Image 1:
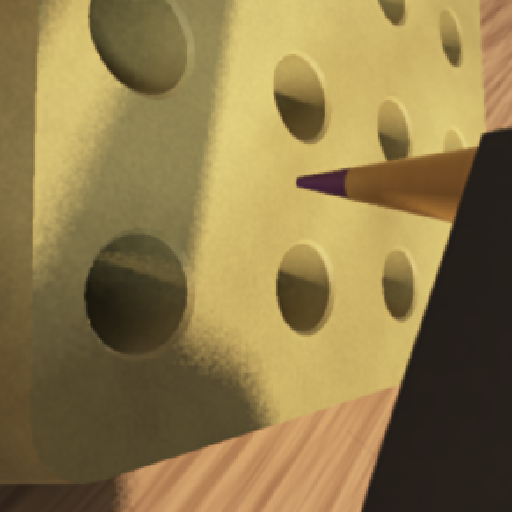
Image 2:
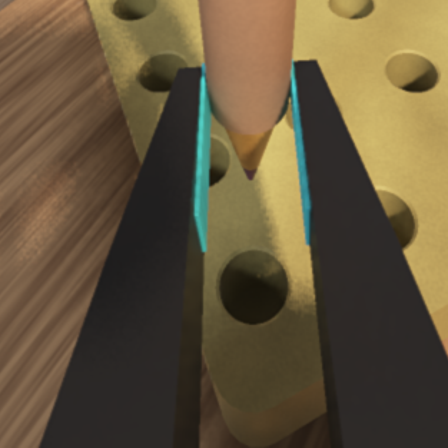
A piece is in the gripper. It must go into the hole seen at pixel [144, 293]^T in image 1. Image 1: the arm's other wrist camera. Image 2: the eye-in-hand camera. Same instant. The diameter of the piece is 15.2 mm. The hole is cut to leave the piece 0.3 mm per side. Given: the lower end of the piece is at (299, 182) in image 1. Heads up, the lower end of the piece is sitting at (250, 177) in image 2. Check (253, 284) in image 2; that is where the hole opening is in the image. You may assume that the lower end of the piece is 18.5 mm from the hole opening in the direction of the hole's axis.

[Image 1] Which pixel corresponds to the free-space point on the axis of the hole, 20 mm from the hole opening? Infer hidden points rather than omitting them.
(279, 284)

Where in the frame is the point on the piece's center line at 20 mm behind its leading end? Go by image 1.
(434, 186)

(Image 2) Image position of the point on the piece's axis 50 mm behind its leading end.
(248, 45)

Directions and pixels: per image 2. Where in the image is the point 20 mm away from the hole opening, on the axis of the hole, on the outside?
(249, 242)

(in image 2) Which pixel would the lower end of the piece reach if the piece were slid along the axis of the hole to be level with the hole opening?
(254, 217)

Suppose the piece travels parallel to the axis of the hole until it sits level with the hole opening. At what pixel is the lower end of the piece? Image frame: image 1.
(183, 193)

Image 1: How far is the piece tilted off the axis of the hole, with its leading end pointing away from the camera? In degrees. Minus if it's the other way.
1

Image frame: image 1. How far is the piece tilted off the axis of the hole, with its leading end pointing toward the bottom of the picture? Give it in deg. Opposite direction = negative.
-7

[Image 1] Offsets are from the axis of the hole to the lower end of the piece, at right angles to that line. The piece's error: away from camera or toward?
Away from the camera.

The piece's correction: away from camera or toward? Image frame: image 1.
Toward the camera.

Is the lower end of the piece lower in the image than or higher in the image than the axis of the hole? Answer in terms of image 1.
higher

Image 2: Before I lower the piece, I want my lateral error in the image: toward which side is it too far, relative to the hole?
The right.

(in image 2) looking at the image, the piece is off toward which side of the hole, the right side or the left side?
the right side

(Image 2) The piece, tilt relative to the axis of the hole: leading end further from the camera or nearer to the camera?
further
